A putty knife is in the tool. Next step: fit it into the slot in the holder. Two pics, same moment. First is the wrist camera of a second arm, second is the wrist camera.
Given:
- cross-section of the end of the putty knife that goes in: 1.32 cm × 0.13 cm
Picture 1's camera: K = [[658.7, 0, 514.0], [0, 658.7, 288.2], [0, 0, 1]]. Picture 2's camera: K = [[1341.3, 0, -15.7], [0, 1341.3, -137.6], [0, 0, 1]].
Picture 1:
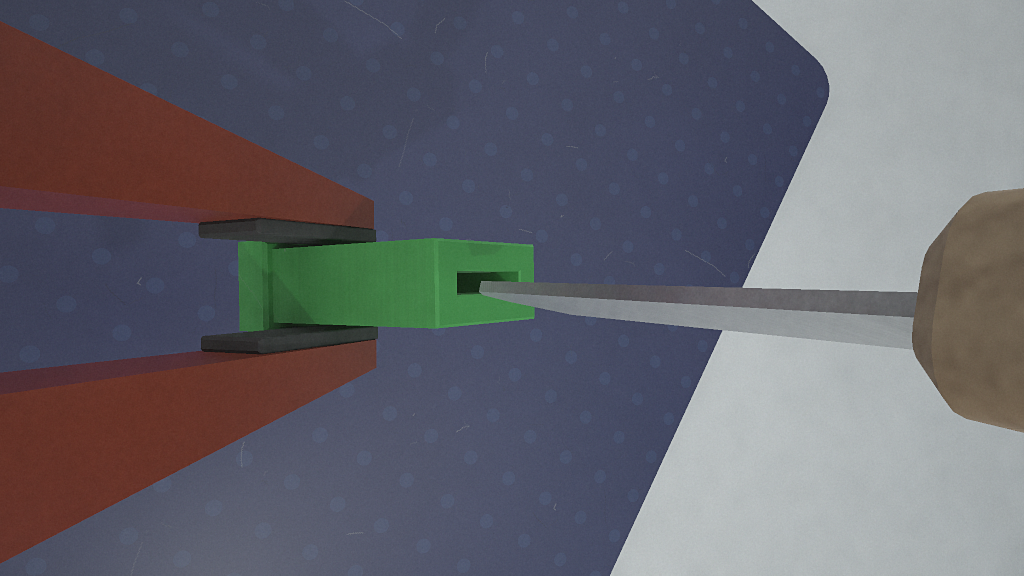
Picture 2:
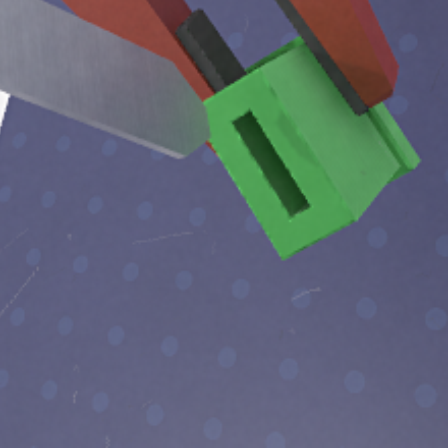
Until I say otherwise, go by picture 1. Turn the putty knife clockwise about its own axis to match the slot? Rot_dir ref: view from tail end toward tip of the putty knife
No
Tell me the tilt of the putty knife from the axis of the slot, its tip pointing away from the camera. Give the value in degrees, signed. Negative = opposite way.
27
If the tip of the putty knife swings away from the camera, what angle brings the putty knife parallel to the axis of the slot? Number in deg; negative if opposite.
-27
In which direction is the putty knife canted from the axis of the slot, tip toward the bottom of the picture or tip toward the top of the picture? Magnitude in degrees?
1 degree up
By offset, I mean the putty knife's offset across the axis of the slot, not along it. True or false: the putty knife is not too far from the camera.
True
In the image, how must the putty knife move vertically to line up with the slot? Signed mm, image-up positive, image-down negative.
+2.0 mm
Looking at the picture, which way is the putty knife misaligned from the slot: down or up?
Down
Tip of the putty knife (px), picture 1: [498, 296]
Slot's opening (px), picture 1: [491, 282]
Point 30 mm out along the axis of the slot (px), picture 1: [684, 279]
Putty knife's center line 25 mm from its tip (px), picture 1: [613, 304]
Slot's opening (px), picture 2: [270, 164]
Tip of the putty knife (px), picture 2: [206, 122]
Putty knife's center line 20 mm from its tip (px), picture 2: [124, 87]
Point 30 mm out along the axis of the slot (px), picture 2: [207, 215]
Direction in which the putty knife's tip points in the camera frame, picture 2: [0.63, 0.36, 0.69]
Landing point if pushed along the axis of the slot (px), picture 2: [223, 112]
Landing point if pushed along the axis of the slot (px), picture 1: [450, 296]
